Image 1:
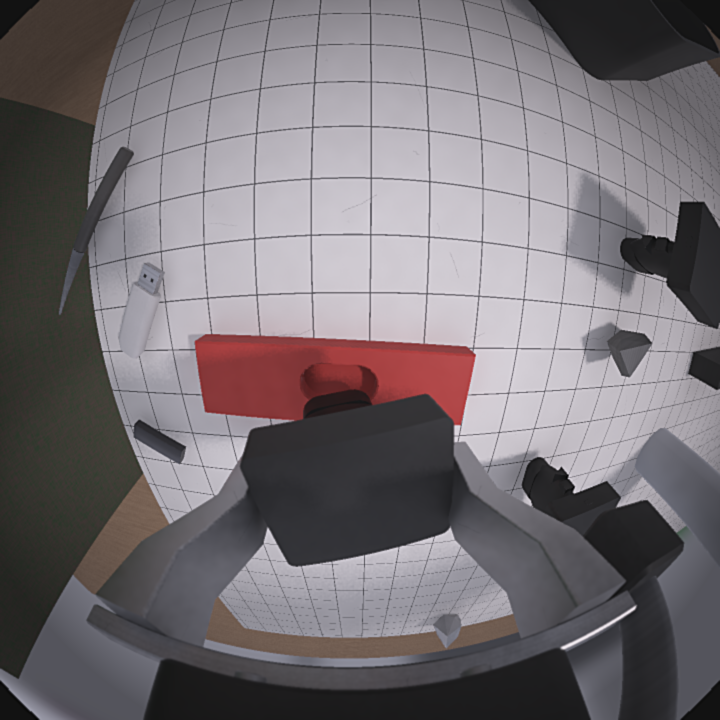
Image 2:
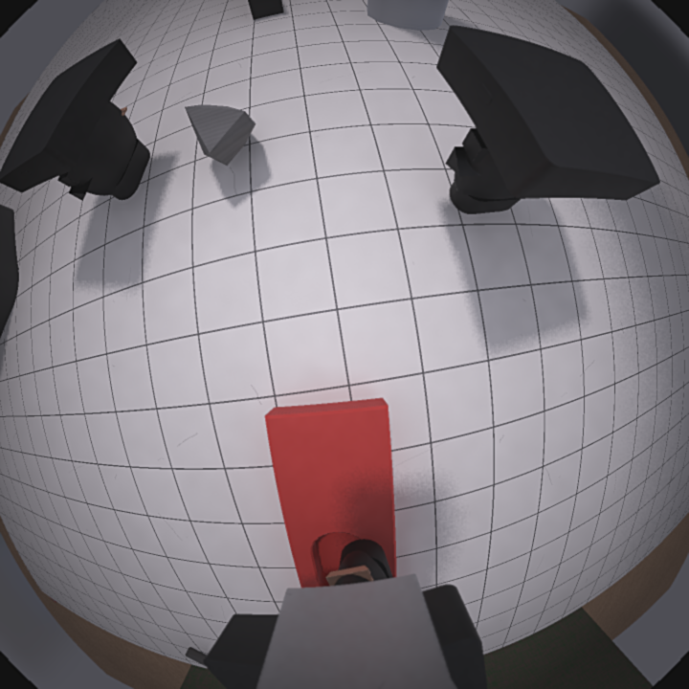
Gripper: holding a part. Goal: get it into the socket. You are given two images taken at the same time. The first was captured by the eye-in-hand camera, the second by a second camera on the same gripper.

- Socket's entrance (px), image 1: (338, 384)
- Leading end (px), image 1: (336, 407)
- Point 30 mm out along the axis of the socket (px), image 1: (335, 420)
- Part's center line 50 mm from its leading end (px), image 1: (353, 478)
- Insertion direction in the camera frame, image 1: [-0.02, -0.35, 0.94]
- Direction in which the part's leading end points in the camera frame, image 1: [-0.17, -0.30, 0.94]
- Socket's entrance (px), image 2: (340, 566)
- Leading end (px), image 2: (368, 569)
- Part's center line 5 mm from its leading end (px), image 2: (368, 577)
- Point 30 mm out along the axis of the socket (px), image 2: (339, 629)
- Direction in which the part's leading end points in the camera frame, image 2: [0.07, 0.14, 0.99]
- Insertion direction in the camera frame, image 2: [0.00, 0.00, 1.00]
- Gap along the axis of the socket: 2 mm
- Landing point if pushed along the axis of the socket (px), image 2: (368, 565)
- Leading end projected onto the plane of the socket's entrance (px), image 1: (336, 404)

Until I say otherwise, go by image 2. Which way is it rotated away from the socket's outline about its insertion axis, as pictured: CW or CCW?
CCW

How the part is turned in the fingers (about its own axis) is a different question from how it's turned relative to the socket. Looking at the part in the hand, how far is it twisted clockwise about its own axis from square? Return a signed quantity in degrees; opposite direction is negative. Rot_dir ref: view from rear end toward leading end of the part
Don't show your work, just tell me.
-7

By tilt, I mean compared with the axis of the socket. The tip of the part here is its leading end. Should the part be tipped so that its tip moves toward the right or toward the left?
Its tip should move toward the left.

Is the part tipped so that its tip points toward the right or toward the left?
Its tip points toward the right.

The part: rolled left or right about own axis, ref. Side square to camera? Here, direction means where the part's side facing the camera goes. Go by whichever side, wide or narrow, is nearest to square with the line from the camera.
Left

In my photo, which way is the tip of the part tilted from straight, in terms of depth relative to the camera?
Away from the camera

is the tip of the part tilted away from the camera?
yes

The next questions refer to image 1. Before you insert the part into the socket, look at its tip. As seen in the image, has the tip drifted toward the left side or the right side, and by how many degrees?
The left side, 8 degrees
